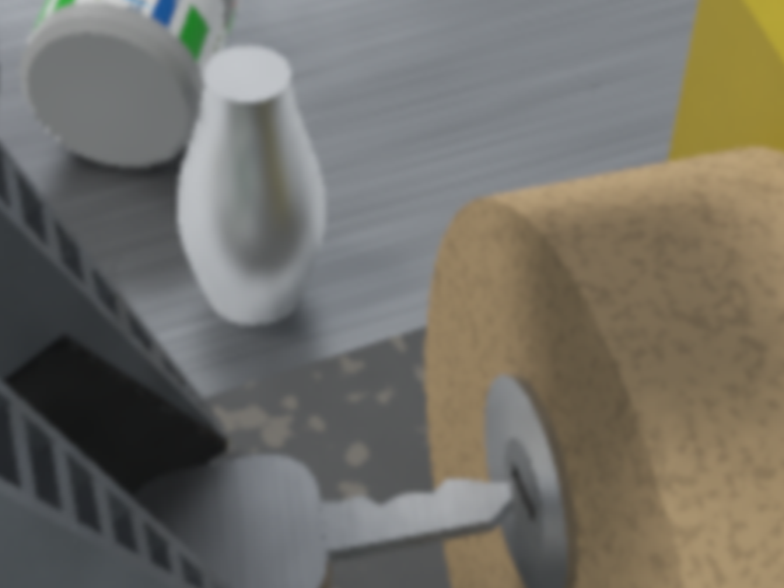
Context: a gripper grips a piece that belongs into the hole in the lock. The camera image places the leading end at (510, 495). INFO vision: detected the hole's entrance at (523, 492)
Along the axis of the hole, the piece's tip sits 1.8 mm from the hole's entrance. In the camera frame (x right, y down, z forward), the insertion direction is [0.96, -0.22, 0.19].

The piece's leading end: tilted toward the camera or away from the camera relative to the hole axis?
Toward

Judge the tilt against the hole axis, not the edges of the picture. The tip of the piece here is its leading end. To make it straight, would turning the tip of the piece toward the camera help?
No

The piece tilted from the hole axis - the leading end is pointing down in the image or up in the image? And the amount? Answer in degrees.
2 degrees down

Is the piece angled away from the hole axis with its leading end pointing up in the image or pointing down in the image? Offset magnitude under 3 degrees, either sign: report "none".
none

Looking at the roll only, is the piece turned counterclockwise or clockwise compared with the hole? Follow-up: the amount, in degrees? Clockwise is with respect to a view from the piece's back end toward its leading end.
0 degrees

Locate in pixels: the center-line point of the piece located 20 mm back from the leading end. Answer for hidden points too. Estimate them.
(353, 525)

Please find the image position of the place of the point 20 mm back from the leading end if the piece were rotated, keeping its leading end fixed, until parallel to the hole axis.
(357, 529)

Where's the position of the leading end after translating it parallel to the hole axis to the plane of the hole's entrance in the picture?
(523, 492)
